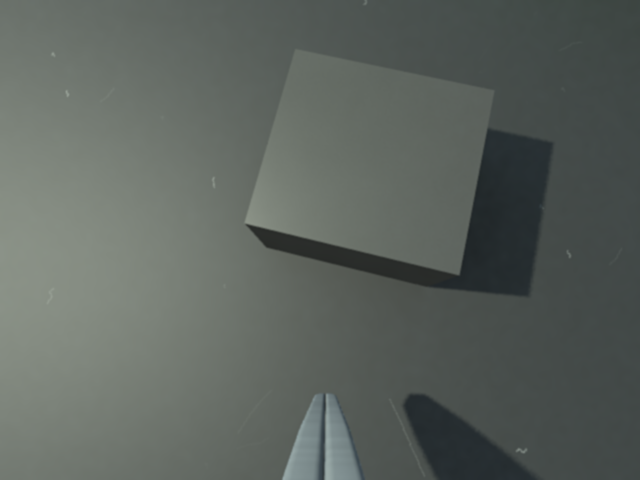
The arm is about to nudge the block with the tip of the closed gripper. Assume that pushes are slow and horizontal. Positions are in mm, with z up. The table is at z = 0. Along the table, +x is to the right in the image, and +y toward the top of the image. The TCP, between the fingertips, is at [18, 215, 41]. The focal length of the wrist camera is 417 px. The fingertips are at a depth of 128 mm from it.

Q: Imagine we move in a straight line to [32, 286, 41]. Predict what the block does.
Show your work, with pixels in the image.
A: The push goes from [325, 398] to [365, 177].
In the image, it goes mostly up.
The center of mass is at [366, 178]. Projected to the push's height, it's at [370, 160].
The push's line passes through the center of mass.
Pushing up, through the center of mass, slides it with almost no turn.
Answer: It slides along with almost no turn.

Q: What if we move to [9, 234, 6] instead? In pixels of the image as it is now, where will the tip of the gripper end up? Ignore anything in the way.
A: [304, 331]

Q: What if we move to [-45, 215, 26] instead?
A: [143, 389]
